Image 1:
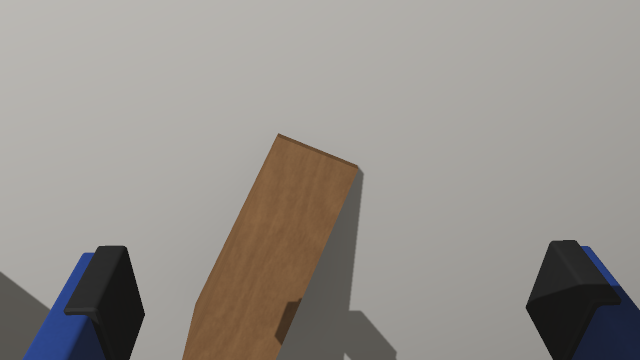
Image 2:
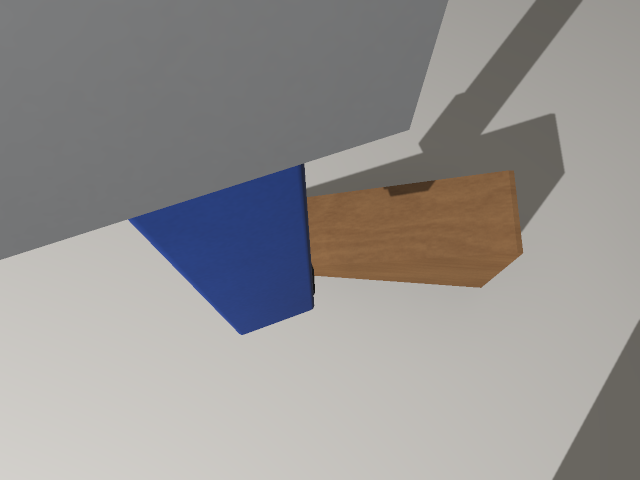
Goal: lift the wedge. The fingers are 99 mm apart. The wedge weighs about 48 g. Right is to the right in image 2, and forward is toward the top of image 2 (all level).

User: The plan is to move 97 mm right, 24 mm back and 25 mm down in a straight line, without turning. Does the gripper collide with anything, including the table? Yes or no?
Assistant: No
